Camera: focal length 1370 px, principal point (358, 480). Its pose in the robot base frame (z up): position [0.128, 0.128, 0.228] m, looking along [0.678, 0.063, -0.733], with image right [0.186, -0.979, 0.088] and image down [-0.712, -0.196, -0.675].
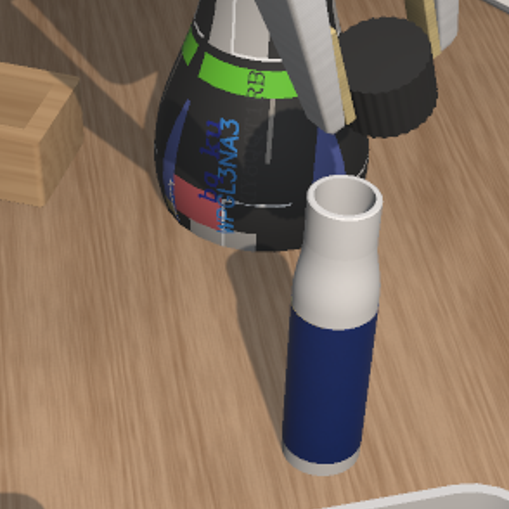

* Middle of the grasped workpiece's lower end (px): (388, 99)
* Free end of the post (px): (345, 196)
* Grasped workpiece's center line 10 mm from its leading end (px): (380, 61)
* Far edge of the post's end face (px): (347, 174)
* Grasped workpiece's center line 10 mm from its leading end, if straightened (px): (393, 53)
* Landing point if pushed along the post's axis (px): (380, 160)
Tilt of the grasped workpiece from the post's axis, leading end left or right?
Right
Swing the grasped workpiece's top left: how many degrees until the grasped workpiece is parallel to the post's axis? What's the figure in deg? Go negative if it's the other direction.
-13
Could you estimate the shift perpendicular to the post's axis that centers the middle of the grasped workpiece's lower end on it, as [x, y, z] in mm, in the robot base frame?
[-14.1, 4.6, 0.0]
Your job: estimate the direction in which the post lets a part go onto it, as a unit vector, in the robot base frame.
[0.00, 0.00, -1.00]
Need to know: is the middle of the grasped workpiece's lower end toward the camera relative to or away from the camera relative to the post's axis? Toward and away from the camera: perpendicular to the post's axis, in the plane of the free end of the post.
Away
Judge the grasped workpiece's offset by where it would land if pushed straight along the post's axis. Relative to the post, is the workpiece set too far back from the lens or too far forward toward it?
Too far back from the lens, 13.4 mm.
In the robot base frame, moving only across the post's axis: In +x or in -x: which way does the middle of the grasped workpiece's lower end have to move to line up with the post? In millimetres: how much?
-x, 14.1 mm
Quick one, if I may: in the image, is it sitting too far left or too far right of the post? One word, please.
right
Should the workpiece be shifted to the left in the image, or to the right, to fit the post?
It should be shifted to the left.
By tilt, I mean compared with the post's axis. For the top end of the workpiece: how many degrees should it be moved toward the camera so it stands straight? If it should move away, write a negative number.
-16°
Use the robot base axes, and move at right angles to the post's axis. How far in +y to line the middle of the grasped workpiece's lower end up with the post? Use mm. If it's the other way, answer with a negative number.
4.6
